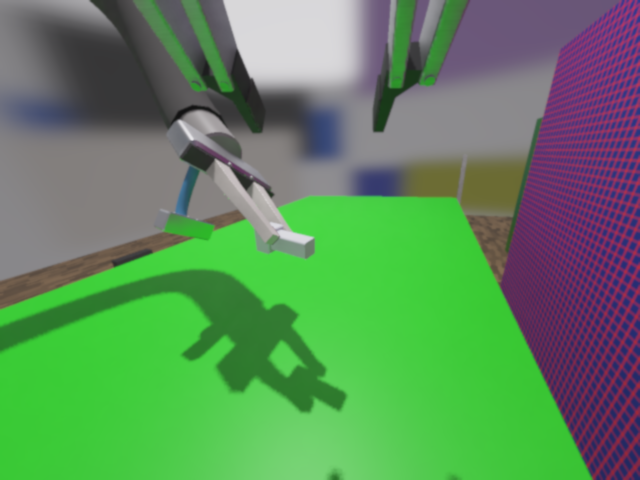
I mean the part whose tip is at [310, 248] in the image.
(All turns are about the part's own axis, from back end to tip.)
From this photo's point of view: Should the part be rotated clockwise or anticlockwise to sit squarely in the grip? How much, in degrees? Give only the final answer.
31.0° clockwise
